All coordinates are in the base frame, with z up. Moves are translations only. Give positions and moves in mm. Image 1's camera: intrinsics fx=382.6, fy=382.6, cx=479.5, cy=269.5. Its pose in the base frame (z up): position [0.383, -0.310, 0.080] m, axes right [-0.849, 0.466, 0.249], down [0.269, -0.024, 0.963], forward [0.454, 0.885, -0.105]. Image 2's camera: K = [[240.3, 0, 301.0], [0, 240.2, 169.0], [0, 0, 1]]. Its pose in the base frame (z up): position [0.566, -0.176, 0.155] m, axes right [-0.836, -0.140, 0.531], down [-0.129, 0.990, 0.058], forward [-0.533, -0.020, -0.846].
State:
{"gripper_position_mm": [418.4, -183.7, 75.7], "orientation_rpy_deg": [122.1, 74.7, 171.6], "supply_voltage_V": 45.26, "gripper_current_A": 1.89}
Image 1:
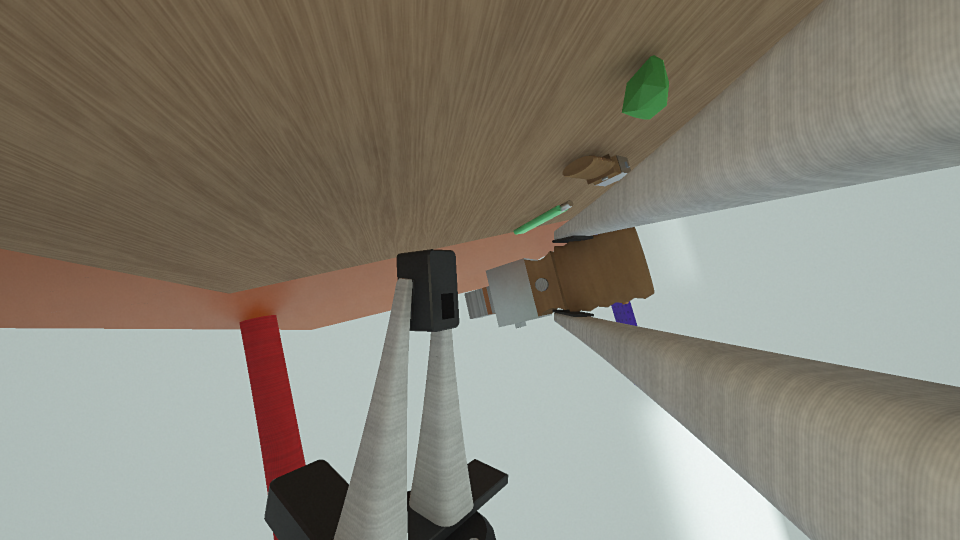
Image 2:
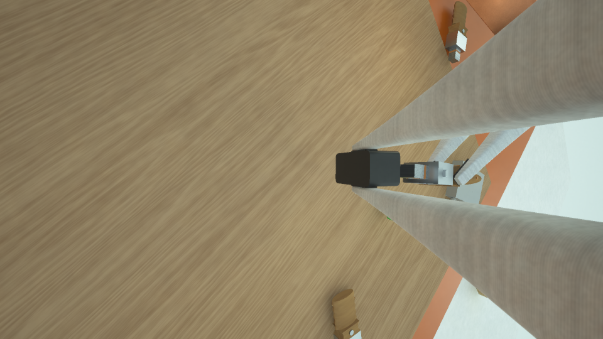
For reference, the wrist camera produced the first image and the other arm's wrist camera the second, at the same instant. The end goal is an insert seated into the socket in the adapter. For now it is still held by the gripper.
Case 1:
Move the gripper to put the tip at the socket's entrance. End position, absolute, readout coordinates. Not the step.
[429.9, -182.1, 73.2]
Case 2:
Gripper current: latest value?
1.89 A
